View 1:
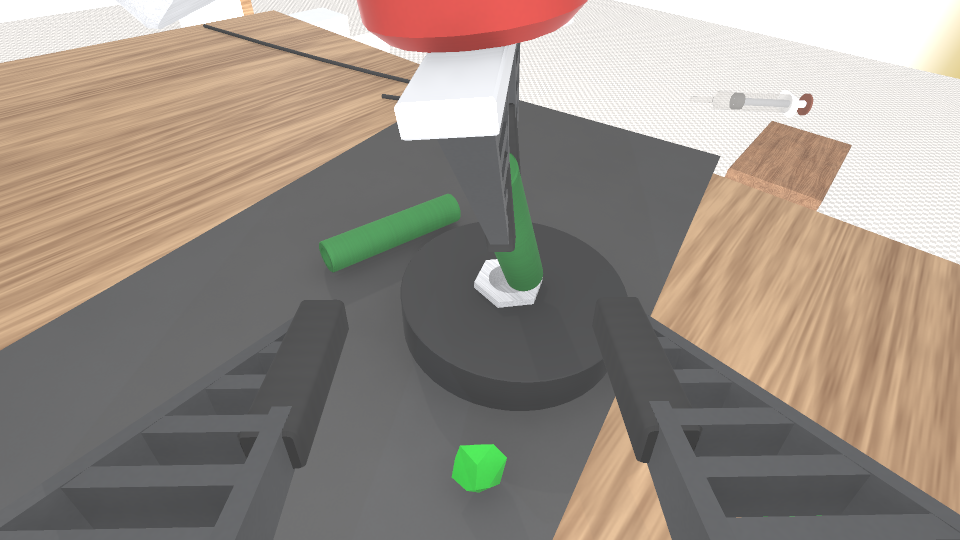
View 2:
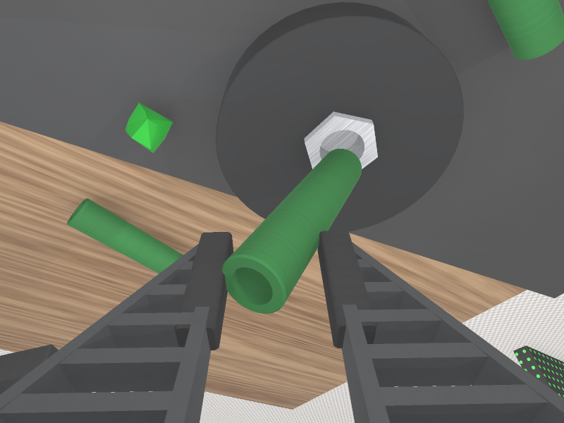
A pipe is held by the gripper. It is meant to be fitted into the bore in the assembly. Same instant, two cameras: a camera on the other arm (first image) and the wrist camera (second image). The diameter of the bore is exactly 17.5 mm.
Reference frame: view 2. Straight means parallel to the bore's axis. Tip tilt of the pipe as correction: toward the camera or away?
As correction, the tip should be tilted 21° toward the camera.
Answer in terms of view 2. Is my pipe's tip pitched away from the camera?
Yes.
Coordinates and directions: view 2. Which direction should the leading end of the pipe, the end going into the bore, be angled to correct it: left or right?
left
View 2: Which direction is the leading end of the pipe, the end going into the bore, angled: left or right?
right
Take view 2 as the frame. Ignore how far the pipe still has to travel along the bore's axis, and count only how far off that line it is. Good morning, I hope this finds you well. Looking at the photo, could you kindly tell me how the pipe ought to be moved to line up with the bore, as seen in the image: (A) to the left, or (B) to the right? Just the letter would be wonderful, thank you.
B
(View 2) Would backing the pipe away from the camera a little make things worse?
Yes
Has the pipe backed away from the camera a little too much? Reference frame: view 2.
Yes
